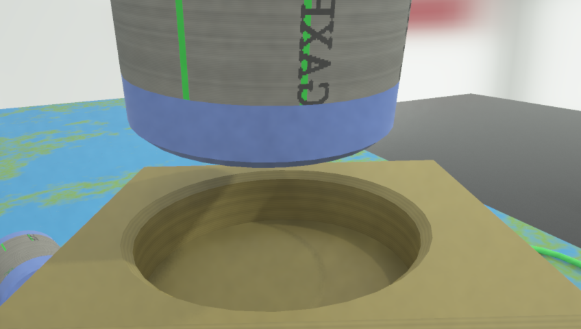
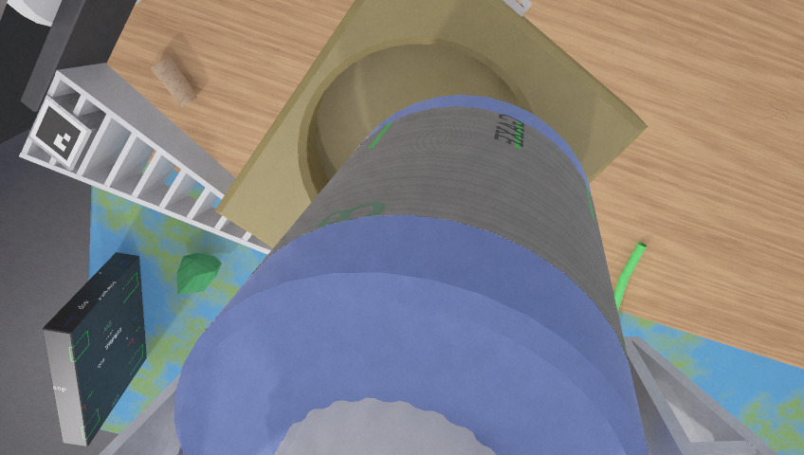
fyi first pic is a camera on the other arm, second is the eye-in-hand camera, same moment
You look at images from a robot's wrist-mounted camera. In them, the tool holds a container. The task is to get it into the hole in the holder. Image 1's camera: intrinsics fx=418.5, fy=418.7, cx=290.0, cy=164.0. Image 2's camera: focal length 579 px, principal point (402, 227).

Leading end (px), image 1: (263, 116)
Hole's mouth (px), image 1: (277, 217)
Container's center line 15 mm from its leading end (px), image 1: (263, 51)
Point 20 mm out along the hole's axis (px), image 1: (274, 128)
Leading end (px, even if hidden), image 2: (463, 215)
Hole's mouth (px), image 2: (417, 162)
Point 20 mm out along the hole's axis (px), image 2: (414, 194)
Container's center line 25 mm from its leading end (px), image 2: (449, 268)
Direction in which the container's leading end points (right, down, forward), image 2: [0.20, -0.44, 0.88]
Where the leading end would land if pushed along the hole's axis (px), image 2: (461, 181)
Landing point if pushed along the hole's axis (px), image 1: (266, 195)
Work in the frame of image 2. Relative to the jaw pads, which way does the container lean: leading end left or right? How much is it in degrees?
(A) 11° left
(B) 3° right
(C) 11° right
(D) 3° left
C
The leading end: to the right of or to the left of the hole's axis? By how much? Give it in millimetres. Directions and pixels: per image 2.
Right, 12 mm
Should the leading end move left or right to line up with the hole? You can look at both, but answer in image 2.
Left
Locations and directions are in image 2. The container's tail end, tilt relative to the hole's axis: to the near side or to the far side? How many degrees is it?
Near side, 2°
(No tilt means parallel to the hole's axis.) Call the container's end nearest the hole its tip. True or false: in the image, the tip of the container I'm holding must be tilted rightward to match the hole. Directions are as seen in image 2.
False
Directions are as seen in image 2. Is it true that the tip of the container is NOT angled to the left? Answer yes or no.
yes
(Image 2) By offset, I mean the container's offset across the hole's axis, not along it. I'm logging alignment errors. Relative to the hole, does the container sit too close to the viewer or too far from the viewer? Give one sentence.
It sits too far from the viewer.
